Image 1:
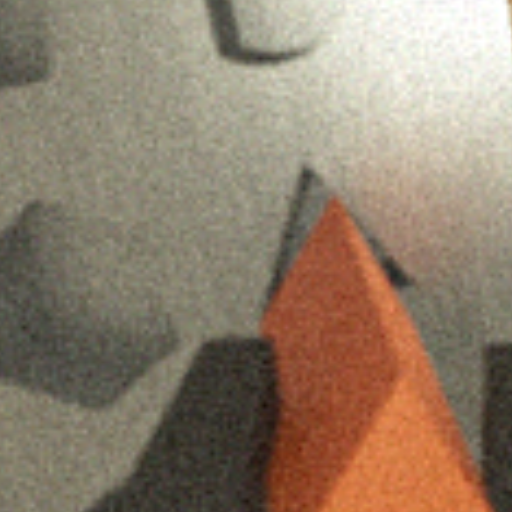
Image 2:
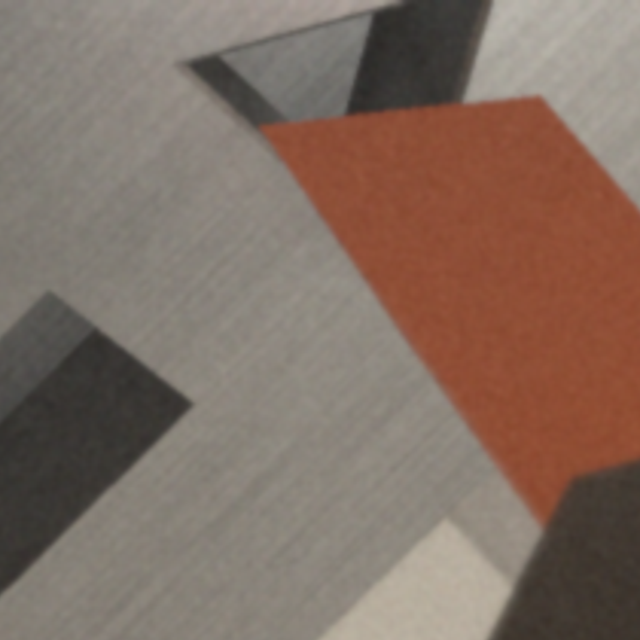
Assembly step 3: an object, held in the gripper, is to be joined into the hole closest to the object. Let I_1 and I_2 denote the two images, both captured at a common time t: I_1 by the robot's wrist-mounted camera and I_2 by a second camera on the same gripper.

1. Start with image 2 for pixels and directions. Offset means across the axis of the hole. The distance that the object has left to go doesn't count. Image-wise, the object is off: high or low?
Low
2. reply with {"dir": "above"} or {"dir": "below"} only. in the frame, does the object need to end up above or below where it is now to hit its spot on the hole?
{"dir": "above"}
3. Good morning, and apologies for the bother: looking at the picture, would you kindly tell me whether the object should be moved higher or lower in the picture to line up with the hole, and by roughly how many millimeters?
Higher, by 2.3 mm
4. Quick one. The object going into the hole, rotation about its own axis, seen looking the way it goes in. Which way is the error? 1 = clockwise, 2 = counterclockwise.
1
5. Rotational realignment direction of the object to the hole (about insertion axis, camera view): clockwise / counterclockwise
counterclockwise
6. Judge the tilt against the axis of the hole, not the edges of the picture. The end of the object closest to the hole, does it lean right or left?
It leans left.
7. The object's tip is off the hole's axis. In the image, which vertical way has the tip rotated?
Up
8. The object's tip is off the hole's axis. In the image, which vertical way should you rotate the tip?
Down
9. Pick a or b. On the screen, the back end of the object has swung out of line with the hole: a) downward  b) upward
a
